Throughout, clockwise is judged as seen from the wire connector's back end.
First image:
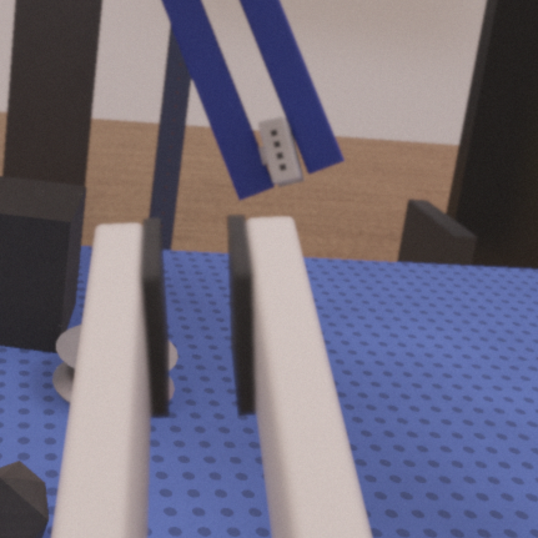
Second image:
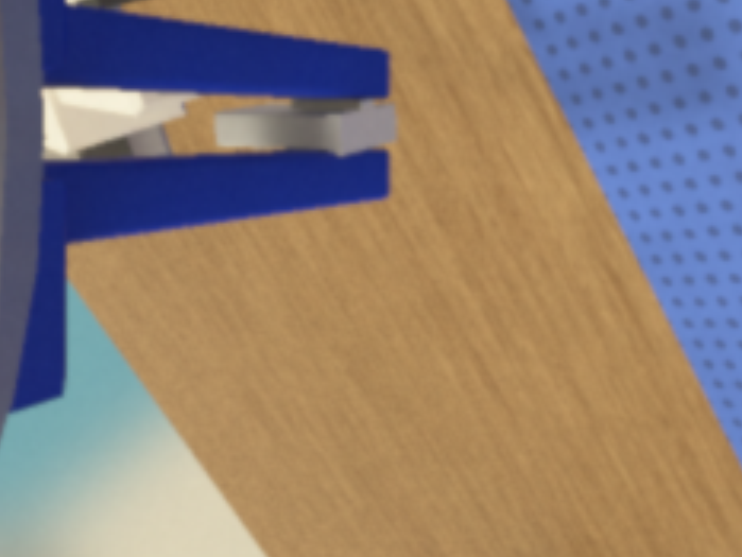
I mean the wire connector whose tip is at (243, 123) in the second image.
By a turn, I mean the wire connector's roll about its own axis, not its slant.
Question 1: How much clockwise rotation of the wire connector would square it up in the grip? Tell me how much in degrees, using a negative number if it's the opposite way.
7
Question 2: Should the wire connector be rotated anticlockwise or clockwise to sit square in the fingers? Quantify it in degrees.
7° clockwise
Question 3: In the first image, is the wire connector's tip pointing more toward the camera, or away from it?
Toward
